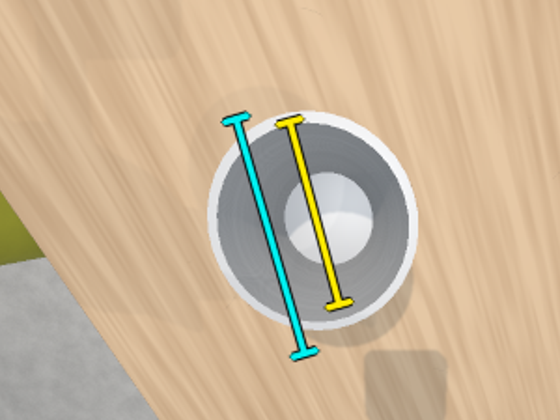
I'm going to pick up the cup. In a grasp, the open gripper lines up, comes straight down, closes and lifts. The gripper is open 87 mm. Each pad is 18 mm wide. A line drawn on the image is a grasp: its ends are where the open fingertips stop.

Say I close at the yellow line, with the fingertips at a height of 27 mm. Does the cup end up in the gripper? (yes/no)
yes
